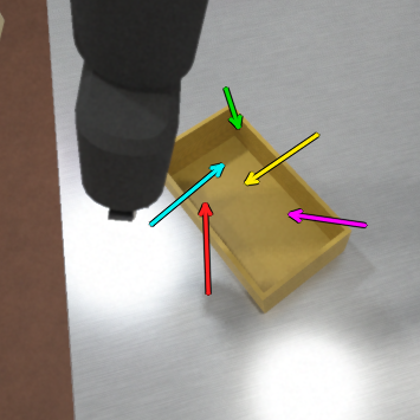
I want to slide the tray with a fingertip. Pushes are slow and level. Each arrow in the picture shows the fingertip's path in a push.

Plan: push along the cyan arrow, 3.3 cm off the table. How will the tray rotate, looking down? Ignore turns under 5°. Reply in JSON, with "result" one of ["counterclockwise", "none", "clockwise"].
{"result": "clockwise"}
